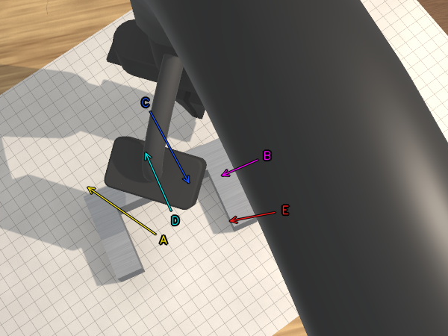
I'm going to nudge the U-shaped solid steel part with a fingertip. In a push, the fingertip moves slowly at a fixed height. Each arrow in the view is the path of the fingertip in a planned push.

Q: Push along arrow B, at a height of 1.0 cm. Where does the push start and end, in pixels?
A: From [257, 159] to [222, 175]

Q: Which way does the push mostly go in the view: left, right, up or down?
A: left

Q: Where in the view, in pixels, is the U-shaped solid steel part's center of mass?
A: [166, 199]

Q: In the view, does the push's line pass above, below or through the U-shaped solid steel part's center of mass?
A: Through it

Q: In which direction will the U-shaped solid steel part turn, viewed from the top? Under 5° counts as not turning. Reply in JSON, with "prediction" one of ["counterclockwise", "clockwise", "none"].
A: {"prediction": "none"}
